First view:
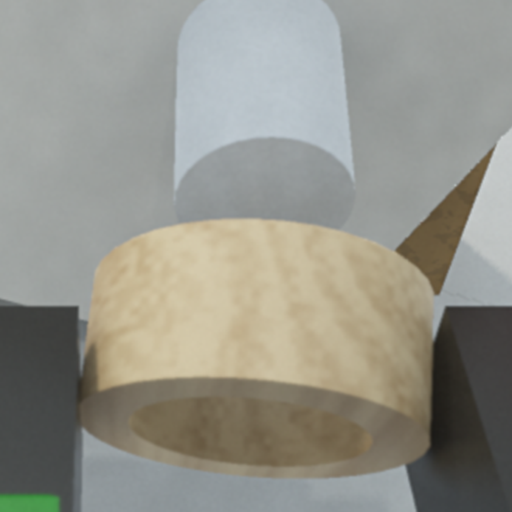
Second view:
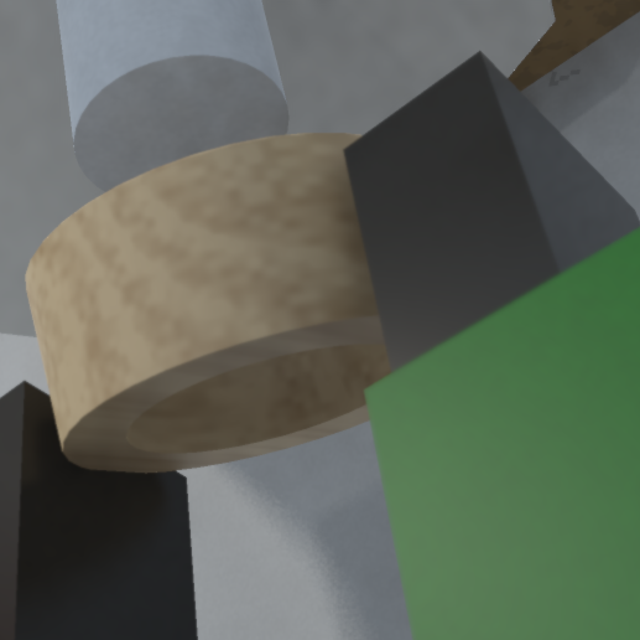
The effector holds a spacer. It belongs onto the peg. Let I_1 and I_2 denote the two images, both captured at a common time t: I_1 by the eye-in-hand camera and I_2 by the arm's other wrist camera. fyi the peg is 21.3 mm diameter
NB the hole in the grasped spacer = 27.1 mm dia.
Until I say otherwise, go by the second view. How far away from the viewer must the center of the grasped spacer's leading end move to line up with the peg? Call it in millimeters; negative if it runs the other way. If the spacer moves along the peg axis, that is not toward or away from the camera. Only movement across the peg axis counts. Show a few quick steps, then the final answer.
The second view: leading end at (223, 240), peg at (181, 135)
The first view: leading end at (259, 297), peg at (263, 203)
Let g be the gap along the axis, d the offset away from the second view's camera, and s the offset to the right in the second view
s ≈ 2.1 mm
In the second view it looks 10.5 mm out along the axis: 0.74 g + 0.67 d - 0.01 s = 10.5
In the first view it looks -0.9 mm across the axis (right is positive): -0.68 d + 0.73 s = -0.9
Solving: g = 11.0 mm, d = 3.6 mm
Final answer: -3.6

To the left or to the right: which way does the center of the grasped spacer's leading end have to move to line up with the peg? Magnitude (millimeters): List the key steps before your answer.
Leading end at (223, 240), peg at (181, 135)
Gap along the axis ≈ 10.9 mm
Pushed straight on, it lands at (206, 154)
Its miss has a component of 21.3 px to the right
Scale that way ≈ 10.11 px/mm
Offset = 21.3 / 10.11 = 2.1 mm
Final answer: left, 2.1 mm

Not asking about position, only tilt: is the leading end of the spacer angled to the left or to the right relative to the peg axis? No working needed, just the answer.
left

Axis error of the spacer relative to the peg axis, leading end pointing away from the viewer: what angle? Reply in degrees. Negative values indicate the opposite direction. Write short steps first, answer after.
If it were straight, the spacer would be seen about 53° from end-on
It's seen about 67° from end-on
Its tail end leans 67 - 53 = 14° away from the viewer, so its leading end points toward the viewer
Final answer: -14

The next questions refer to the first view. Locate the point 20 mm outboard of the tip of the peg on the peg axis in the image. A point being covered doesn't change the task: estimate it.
(268, 341)

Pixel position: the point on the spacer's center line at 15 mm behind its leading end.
(249, 419)

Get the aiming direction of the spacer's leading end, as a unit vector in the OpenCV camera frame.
[0.12, -0.95, 0.29]

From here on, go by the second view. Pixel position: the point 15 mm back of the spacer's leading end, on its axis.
(264, 385)

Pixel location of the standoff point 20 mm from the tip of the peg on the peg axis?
(211, 301)

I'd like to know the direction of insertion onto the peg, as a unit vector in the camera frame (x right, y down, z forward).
[-0.09, -0.84, 0.54]

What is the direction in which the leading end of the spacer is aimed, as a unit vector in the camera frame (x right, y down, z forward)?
[-0.22, -0.92, 0.32]

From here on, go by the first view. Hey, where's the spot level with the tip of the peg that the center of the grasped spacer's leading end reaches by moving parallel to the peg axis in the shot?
(257, 226)
